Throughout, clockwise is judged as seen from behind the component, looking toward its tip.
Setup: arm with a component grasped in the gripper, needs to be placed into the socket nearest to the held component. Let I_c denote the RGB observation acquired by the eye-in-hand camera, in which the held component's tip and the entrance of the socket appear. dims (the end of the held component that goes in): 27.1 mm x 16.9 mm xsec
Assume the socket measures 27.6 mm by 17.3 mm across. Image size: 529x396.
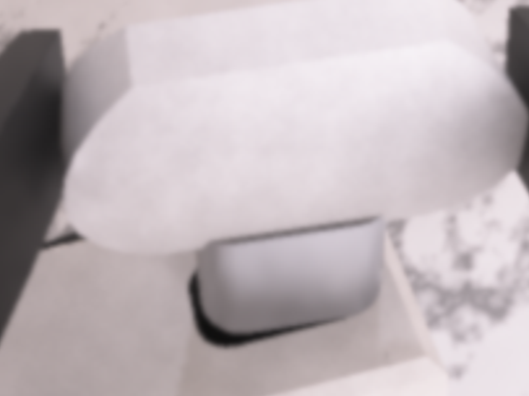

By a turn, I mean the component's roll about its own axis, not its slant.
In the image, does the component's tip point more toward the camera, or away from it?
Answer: Away

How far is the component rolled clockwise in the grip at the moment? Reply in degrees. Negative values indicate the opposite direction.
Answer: -9.0
